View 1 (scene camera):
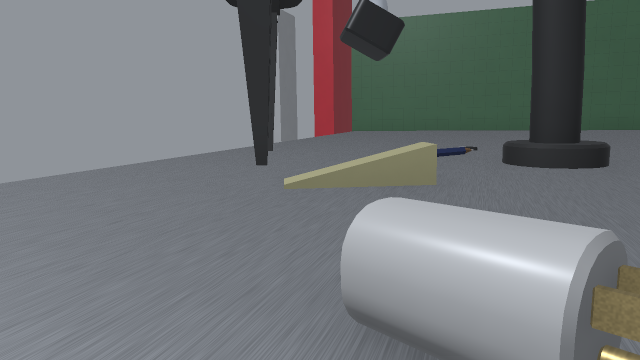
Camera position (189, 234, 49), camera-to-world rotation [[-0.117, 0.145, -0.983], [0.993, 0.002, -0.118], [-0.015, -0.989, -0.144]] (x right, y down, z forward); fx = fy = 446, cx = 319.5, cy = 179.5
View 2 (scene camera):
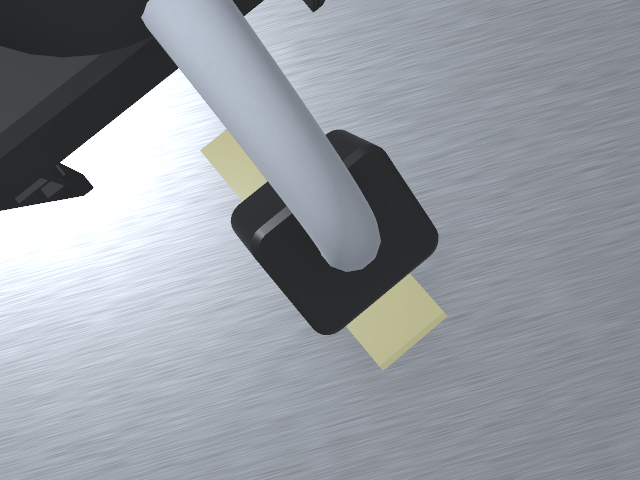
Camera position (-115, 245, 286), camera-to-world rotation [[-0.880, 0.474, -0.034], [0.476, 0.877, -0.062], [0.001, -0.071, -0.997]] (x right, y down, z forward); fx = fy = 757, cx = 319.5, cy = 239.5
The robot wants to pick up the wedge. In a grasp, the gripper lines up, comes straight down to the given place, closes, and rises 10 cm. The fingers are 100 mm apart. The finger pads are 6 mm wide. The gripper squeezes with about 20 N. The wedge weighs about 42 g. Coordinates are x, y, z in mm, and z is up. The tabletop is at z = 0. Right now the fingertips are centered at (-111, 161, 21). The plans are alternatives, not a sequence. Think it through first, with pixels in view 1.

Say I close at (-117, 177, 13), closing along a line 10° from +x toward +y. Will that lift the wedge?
Open fingertips: (290, 159) and (290, 176)
Their height above the table: 13 mm
Way in: clear.
Between the pads: nothing. They close 8 mm short of it.
Answer: No

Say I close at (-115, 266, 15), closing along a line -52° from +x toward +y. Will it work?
Open fingertips: (361, 169) and (471, 159)
Their height above the table: 15 mm
Way in: clear.
The fingers overlap it by 13 mm from their tips.
They only catch its edge, so the first finger pushes it aside.
Answer: No

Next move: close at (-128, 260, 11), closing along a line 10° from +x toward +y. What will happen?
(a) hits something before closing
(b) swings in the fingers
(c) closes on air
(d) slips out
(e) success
Open fingertips: (393, 160) and (431, 176)
Their height above the table: 11 mm
Way in: clear.
The fingers overlap it by 14 mm from their tips.
Width at the pads: 28 mm
Once gripped, the pads press on it head-on.
Weight: about 42 g
Center of mass: (377, 169), 22 mm horizontally from the middle of where it's gripped
The pads can hold that.
Answer: e

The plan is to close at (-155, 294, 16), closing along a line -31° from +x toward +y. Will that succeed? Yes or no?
Open fingertips: (424, 163) and (474, 152)
Their height above the table: 16 mm
Way in: clear.
The fingers overlap it by 12 mm from their tips.
They only catch its edge, so the first finger pushes it aside.
Answer: No

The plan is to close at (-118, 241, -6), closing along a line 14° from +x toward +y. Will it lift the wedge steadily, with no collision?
Open fingertips: (366, 182) and (406, 208)
Their height above the table: -6 mm
Way in: a finger hits the table at (402, 199).
Answer: No.

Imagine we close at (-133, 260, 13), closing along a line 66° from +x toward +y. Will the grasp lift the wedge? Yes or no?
Open fingertips: (346, 161) and (482, 167)
Their height above the table: 13 mm
Way in: clear.
The fingers overlap it by 15 mm from their tips.
They meet a corner or a slope.
That's too steep for friction to hold.
Answer: No

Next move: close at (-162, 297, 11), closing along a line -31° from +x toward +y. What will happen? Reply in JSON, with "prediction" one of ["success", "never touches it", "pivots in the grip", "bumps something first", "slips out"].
Open fingertips: (428, 169) and (476, 157)
Their height above the table: 11 mm
Way in: a finger hits the wedge at (425, 147).
Answer: {"prediction": "bumps something first"}

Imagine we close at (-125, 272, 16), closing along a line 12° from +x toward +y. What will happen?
Open fingertips: (407, 155) and (456, 170)
Their height above the table: 16 mm
Way in: clear.
The fingers overlap it by 12 mm from their tips.
Width at the pads: 29 mm
Once gripped, the pads press on it head-on.
Weight: about 42 g
Center of mass: (377, 169), 33 mm horizontally from the middle of where it's gripped
The pads can hold that.
Answer: It's held firmly, and lifts cleanly.
